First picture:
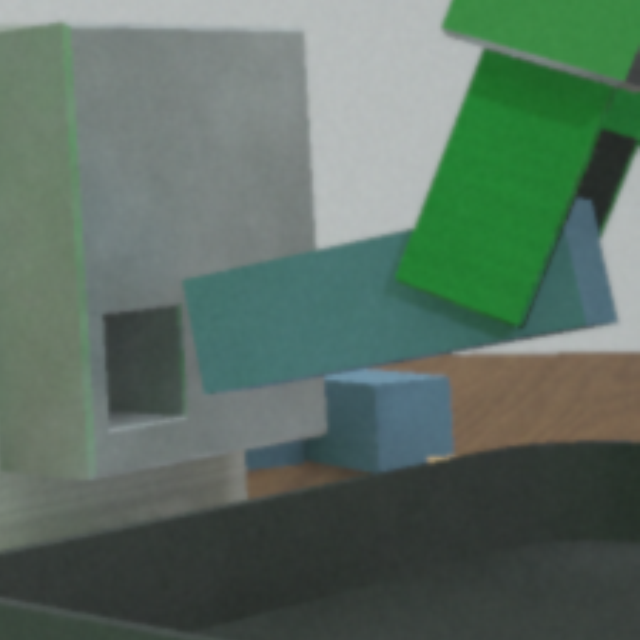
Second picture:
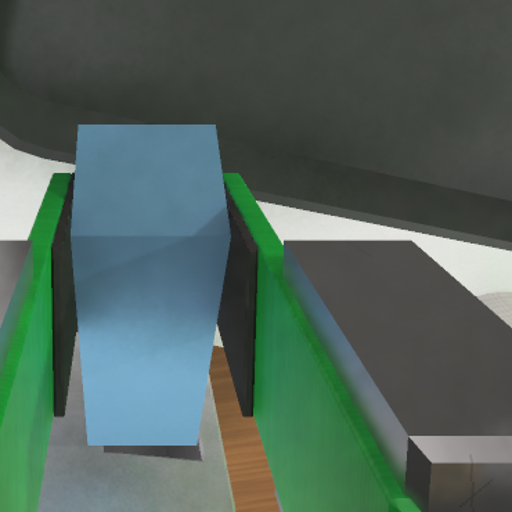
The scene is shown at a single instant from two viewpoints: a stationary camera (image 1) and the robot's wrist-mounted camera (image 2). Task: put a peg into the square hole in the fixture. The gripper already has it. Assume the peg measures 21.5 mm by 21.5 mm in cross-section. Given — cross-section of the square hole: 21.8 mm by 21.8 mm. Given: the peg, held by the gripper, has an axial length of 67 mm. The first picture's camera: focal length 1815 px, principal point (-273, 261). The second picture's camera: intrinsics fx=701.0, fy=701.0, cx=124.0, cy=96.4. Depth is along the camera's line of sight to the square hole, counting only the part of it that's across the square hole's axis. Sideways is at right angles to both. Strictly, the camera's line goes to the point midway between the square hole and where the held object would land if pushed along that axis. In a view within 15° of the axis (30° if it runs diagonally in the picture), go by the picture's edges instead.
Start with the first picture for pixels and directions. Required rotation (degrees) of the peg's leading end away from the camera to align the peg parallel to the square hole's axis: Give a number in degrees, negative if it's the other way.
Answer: 14
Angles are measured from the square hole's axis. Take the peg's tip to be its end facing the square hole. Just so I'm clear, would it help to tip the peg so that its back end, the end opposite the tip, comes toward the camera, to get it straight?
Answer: Yes
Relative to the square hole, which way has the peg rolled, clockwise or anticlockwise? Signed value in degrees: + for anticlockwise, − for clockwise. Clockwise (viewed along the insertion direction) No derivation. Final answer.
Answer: -2
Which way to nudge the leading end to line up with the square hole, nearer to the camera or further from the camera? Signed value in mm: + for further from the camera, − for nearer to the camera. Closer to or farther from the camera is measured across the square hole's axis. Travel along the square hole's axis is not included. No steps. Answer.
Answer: -5
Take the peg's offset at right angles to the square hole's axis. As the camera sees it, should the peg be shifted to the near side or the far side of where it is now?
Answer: the near side
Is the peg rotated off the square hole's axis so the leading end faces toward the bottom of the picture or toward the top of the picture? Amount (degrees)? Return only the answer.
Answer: 12° down
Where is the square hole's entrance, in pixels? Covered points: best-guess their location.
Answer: (146, 366)
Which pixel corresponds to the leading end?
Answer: (217, 335)
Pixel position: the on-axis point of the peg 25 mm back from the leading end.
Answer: (345, 310)
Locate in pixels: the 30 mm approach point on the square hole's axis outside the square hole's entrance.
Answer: (276, 370)
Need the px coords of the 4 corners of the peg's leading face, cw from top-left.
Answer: (181, 279), (229, 280), (251, 389), (204, 394)
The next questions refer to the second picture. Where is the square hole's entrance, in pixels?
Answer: (149, 408)
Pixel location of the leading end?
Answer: (141, 391)
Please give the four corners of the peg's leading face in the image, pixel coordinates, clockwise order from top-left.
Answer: (91, 344), (189, 344), (196, 445), (87, 445)
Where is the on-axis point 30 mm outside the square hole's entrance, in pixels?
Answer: (188, 318)
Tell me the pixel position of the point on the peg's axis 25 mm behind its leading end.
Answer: (143, 328)
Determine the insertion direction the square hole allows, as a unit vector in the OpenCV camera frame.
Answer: [-0.25, 0.83, 0.49]
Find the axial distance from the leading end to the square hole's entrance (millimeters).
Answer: 13
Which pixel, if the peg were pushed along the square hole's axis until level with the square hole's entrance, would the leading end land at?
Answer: (126, 428)
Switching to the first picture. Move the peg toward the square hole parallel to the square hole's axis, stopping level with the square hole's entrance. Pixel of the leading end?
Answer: (164, 335)
